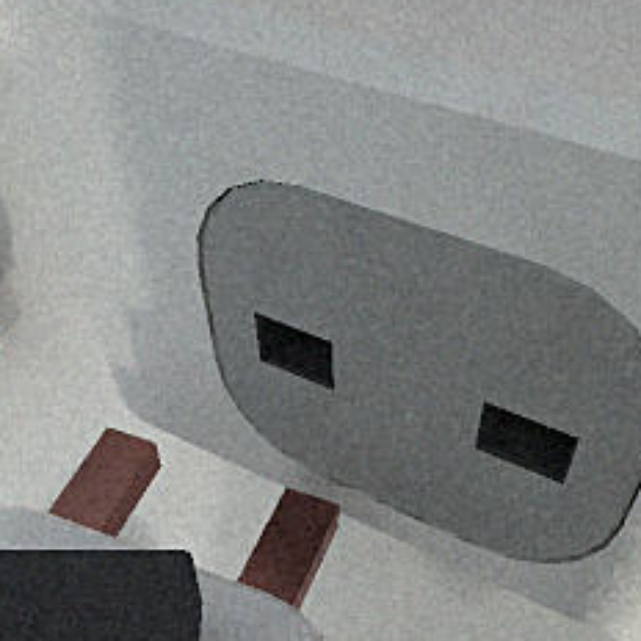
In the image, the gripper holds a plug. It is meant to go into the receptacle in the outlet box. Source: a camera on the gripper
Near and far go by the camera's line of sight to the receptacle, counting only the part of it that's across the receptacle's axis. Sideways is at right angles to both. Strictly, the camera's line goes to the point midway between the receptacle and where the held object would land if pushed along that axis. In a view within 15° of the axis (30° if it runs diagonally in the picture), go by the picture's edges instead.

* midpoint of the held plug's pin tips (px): [223, 473]
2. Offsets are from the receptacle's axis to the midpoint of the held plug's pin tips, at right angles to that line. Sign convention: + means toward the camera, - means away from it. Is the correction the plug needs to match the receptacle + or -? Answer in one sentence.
The correction is +.
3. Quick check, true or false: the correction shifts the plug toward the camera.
True
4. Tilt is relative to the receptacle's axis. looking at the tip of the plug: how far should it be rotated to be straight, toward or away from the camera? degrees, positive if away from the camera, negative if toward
-5°
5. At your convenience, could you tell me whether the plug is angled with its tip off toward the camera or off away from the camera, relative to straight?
Away
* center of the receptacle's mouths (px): [403, 395]
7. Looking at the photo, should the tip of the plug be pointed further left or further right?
It should be pointed further right.
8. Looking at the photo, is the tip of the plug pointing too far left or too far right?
It's pointing too far left.
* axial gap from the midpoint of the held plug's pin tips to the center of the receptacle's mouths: 2.4 mm
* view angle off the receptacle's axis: 51 degrees
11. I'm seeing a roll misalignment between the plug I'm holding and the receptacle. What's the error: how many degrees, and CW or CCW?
4° CW
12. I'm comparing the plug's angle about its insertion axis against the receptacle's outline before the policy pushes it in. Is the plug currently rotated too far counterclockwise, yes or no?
No.
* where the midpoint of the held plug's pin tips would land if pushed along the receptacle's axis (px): [235, 459]
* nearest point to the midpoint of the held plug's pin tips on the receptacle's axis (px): [390, 413]
